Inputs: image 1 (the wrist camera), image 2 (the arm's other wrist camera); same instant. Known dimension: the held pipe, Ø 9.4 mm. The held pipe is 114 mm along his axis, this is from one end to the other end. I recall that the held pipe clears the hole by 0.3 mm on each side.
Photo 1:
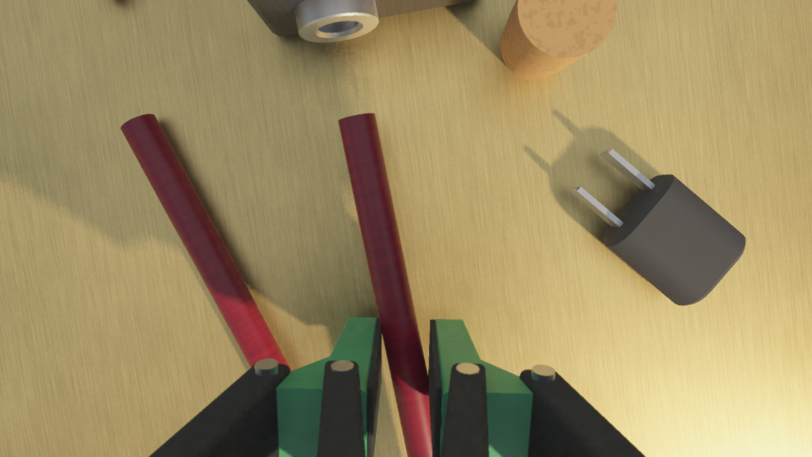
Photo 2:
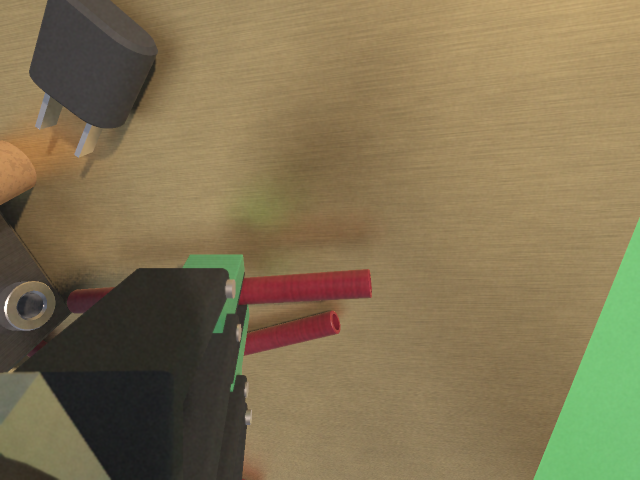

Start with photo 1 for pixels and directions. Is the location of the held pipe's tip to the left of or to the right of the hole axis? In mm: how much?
Right, 0.2 mm

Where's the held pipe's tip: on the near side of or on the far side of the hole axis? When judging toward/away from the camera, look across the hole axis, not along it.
Far side

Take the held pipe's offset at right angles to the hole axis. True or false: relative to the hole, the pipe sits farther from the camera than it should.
True

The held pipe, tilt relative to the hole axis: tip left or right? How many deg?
Left, 1°

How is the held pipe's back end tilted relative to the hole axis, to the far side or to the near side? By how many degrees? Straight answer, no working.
Far side, 1°

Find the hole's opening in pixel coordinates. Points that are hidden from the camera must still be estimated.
[339, 29]

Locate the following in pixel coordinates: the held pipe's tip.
[356, 117]

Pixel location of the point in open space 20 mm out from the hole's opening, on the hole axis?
[354, 111]

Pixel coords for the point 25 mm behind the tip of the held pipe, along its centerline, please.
[376, 216]

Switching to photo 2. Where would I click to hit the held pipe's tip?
[78, 301]

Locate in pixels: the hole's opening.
[32, 305]

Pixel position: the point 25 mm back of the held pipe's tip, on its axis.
[132, 298]

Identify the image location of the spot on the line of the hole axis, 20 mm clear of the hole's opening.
[73, 304]

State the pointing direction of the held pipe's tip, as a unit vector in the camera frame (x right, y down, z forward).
[-0.97, 0.09, 0.21]

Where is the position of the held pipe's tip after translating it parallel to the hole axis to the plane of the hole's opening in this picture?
[35, 302]

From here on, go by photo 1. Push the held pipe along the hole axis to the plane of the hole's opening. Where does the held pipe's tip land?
[340, 31]

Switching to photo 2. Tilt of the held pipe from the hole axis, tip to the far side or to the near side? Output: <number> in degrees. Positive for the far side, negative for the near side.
0
